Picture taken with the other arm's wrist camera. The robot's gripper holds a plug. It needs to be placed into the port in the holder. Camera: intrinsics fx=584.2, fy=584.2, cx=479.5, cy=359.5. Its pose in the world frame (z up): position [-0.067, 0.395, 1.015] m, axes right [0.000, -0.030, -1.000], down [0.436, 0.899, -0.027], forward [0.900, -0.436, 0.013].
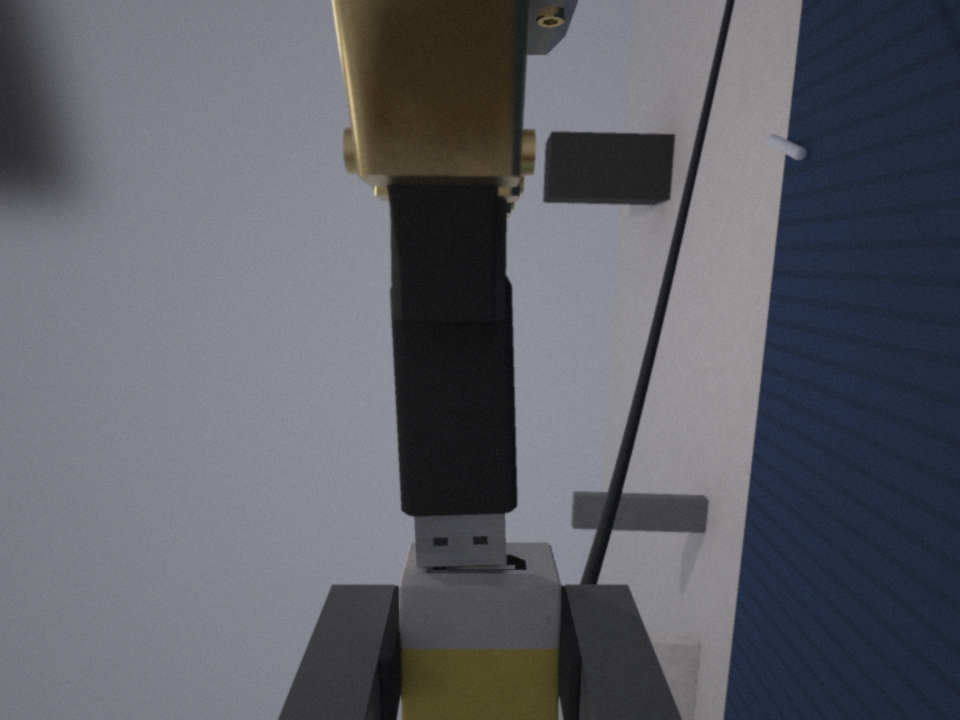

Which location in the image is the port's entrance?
[479, 562]
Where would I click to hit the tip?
[462, 560]
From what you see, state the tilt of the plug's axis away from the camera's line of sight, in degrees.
64°
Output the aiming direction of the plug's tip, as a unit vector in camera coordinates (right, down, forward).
[0.03, 0.99, 0.13]
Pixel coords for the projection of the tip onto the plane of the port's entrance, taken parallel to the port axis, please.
[462, 562]
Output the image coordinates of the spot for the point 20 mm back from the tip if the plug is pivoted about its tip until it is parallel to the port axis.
[461, 438]
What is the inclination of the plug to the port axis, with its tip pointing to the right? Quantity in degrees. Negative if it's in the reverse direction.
2
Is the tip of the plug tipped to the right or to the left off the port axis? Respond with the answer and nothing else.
Right
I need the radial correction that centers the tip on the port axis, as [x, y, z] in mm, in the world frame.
[0.1, -0.1, -2.9]
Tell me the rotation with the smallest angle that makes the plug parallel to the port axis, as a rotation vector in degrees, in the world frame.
[2, -1, -1]
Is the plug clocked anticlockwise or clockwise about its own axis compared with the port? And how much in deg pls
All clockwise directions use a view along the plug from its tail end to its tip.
0°
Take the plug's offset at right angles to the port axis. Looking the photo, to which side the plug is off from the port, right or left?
Left
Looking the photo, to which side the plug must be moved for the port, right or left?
Right
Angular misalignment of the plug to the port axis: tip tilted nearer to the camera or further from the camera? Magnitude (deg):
Nearer, 1°
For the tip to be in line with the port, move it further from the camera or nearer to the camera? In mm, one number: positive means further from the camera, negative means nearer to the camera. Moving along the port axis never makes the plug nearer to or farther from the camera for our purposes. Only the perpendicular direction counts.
0
